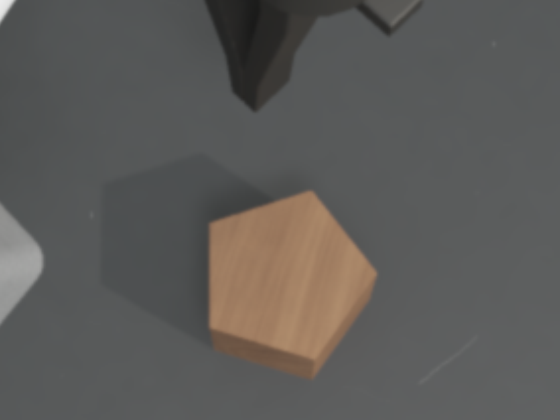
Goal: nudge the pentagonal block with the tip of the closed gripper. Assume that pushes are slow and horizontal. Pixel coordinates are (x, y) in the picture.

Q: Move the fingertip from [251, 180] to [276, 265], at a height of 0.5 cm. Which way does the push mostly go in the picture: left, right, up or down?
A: down

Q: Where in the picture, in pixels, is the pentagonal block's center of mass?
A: [284, 287]

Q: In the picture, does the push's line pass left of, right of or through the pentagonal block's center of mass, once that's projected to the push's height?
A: Through it

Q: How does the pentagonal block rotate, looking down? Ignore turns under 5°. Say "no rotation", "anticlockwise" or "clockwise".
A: no rotation
